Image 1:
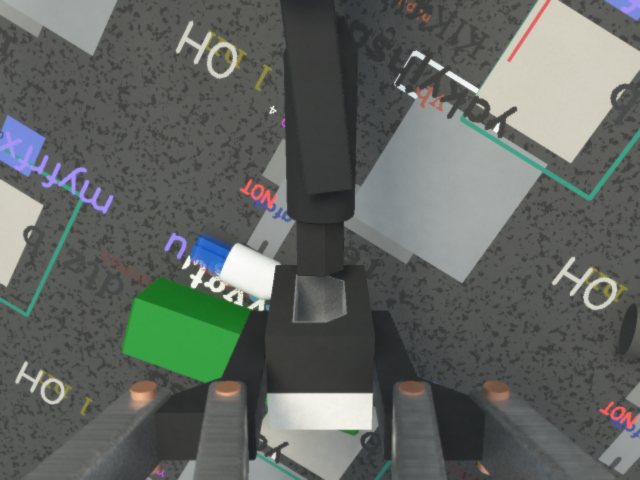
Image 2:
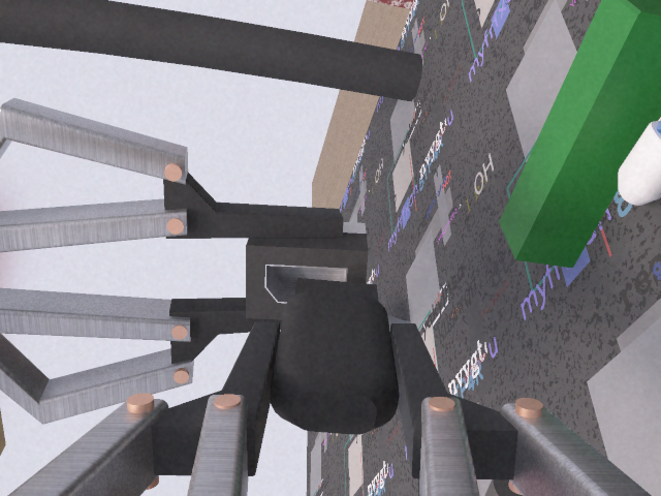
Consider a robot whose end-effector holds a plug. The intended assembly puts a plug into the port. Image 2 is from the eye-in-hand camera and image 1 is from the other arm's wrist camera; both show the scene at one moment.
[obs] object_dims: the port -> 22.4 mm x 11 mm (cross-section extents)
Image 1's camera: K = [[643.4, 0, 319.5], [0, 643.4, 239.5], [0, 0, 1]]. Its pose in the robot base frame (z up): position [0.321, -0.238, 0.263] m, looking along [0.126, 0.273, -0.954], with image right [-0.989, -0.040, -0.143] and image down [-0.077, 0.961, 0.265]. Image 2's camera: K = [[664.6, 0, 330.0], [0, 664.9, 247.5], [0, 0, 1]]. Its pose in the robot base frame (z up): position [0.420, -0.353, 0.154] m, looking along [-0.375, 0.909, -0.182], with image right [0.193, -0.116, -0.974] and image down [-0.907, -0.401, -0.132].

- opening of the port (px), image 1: (319, 296)
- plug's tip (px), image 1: (321, 256)
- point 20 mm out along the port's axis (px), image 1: (319, 215)
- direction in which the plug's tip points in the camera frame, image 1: [0.00, 0.92, 0.40]
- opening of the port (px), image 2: (305, 285)
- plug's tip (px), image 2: (335, 297)
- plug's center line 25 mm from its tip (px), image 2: (335, 342)
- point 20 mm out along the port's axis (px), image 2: (302, 317)
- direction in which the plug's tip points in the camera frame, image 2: [0.01, -0.36, 0.93]
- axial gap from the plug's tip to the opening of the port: 6 mm
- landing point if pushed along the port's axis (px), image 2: (335, 288)
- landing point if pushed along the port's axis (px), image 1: (321, 280)

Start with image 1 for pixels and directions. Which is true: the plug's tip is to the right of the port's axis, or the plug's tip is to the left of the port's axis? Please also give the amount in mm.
0 mm

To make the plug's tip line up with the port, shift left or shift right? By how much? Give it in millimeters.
0 mm

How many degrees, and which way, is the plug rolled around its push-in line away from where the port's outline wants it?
2.1° clockwise.

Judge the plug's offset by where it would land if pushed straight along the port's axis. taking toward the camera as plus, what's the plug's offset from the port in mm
-8 mm

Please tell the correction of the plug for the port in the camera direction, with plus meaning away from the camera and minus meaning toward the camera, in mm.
-8 mm

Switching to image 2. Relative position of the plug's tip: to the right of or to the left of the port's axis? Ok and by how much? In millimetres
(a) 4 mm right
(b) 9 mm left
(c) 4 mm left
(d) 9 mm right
d

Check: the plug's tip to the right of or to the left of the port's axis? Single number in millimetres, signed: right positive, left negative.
9
